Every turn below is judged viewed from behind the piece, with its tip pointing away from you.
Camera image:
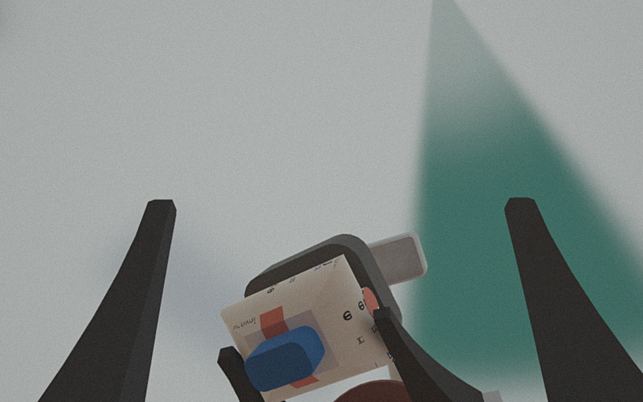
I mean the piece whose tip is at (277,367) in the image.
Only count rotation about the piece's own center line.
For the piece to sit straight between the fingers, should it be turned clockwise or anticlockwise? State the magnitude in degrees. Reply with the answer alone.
anticlockwise, 9°
